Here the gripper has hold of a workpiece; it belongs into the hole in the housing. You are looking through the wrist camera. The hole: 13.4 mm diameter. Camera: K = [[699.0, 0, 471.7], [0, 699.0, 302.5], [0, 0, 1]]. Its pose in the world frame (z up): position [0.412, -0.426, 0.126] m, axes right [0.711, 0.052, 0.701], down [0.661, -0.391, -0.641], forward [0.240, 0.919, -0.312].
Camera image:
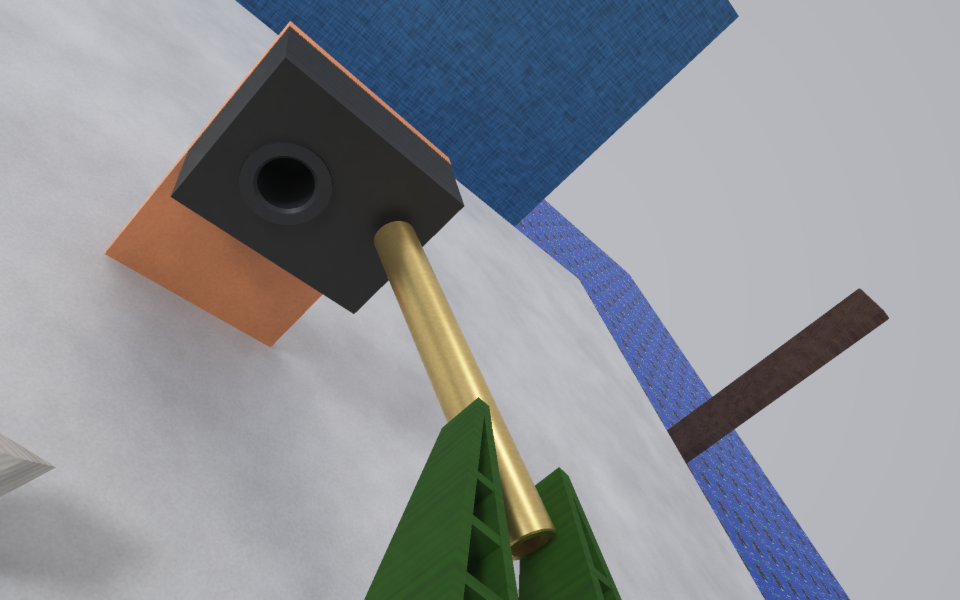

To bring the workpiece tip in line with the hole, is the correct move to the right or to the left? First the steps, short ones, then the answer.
Tip at [394, 237], hole at [286, 185]
Gap along the axis ≈ 1.7 mm
Pushed straight in, it lands at [393, 234]
Its miss has a component of 105.2 px to the right
Scale that way ≈ 4.11 px/mm
Offset = 105.2 / 4.11 = 25.6 mm
So: left

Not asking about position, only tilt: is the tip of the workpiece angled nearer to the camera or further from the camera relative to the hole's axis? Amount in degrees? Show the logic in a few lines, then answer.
Tip at [394, 237]
50 mm back along its center line: [462, 391]
If it were straight, that would be at [415, 364]
The difference has a component of 36.5 px further from the camera
At about 3.71 px/mm, that's 36.5 / 3.71 = 9.8 mm
Its rear end leans asin(9.8 / 50) = 11° that way, so its tip points nearer to the camera
So: nearer, 11°

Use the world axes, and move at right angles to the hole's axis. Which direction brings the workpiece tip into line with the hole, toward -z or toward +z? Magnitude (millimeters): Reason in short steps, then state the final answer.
Move to the right ≈ -25.6 mm, along [0.71, 0.23, 0.66]
Move further from the camera ≈ -14.2 mm, along [0.63, 0.21, -0.75]
z: -25.6 × 0.66 + -14.2 × -0.75 = -6.2 mm
So: -z, 6.2 mm

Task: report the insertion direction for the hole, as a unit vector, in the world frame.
[-0.31, 0.95, 0.00]

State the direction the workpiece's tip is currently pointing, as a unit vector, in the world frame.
[-0.57, 0.82, 0.01]

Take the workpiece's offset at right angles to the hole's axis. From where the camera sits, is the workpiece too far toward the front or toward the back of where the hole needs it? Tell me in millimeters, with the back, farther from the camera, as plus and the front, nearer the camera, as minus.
+14.2 mm

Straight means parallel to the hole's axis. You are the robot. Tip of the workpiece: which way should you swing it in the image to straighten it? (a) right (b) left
a

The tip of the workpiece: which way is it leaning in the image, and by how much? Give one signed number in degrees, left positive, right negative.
12°
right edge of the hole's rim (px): [314, 185]
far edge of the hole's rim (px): [288, 210]
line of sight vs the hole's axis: 26°
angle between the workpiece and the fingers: 33°
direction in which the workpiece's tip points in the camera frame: [-0.35, -0.70, 0.62]
